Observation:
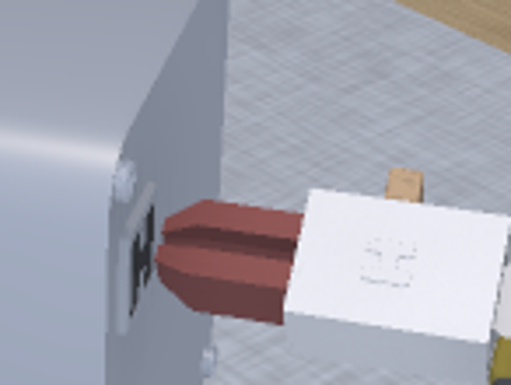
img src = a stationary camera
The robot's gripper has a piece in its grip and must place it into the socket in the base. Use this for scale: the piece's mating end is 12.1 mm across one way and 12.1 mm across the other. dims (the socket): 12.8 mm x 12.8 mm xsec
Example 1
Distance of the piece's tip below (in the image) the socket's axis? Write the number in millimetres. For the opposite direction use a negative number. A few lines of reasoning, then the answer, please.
Tip at [162, 250], socket at [142, 258]
Gap along the axis ≈ 2.8 mm
Pushed straight in, it lands at [143, 246]
Its miss has a component of 11.9 px up in the image
Scale that way ≈ 6.86 px/mm
Offset = 11.9 / 6.86 = 1.7 mm
=> -1.7

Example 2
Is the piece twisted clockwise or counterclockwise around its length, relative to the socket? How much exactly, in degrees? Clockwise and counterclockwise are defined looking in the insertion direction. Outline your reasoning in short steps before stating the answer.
Across its tip, its midline runs from [156, 270] to [167, 229]
Matched to the socket, that would run from [156, 262] to [167, 237]
So it's rolled about 30° counterclockwise
=> Counterclockwise, 30°

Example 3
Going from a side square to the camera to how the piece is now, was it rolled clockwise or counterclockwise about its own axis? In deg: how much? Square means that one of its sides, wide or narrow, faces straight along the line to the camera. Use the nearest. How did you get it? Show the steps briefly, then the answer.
Across its tip, its midline runs from [156, 270] to [167, 229]
Square to the camera, that would run from [158, 273] to [165, 226]
So it's rolled about 26° clockwise
=> Clockwise, 26°

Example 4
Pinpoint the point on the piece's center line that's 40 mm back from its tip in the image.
[443, 293]

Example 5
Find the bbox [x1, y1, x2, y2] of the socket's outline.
[130, 199, 154, 318]

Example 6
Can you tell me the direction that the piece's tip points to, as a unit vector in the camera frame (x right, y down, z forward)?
[-0.93, -0.15, 0.33]

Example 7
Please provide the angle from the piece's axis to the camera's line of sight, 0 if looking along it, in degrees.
79°
